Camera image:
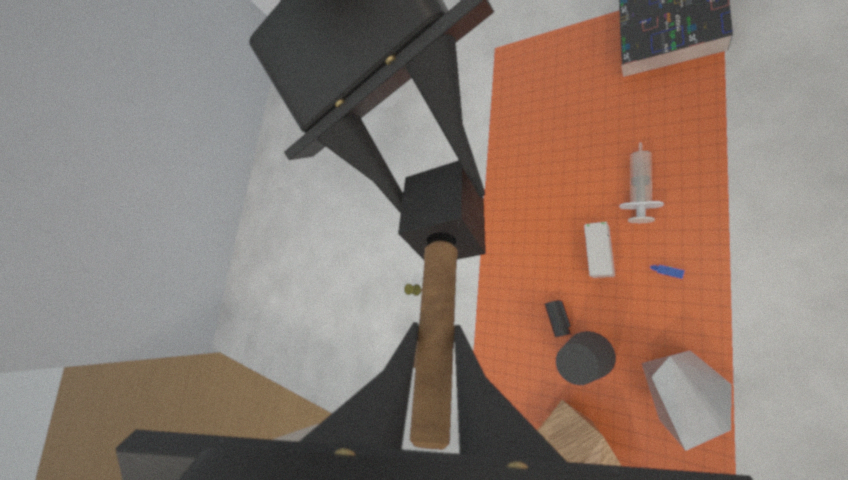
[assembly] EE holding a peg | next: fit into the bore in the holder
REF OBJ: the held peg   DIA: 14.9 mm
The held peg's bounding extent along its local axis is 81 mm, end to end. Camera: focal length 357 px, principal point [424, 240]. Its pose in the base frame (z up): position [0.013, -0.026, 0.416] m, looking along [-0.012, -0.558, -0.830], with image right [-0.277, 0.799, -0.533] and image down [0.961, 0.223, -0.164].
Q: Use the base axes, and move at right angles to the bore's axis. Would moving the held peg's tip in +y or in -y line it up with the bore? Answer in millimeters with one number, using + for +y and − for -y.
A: -2.9

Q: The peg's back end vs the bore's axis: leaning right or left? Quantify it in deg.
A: left, 1°

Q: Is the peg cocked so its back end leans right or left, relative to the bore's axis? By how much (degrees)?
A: left, 1°

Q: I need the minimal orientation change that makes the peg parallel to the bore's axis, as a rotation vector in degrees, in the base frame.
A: [1, -5, 4]

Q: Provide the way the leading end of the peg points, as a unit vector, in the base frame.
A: [-0.88, -0.39, -0.26]

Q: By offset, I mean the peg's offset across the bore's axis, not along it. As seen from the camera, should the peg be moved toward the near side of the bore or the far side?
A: far

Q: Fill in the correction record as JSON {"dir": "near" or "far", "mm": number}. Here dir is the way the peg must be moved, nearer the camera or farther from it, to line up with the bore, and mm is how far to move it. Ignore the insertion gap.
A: {"dir": "far", "mm": 8.2}

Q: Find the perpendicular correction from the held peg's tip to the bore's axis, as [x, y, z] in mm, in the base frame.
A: [4.3, -2.9, -6.4]

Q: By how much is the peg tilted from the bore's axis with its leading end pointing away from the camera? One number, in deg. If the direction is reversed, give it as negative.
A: -7

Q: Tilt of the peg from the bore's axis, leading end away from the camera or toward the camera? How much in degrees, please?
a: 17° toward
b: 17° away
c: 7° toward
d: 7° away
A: c

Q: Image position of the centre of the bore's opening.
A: [441, 240]

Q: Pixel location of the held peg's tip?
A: [441, 246]

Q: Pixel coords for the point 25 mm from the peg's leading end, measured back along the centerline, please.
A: [438, 299]

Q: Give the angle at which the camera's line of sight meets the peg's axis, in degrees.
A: 64°

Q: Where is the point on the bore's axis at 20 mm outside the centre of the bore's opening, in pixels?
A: [439, 276]

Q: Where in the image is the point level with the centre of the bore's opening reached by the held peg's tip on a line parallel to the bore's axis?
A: [442, 231]
